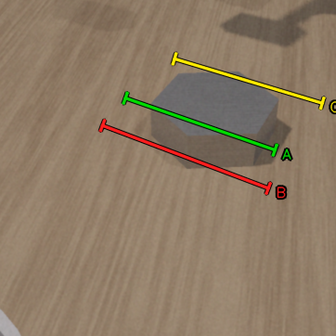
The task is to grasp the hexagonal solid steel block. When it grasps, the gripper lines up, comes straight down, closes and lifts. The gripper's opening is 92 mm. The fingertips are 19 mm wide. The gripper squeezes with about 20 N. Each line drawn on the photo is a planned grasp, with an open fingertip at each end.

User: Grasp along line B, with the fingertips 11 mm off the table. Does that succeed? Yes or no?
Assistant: No
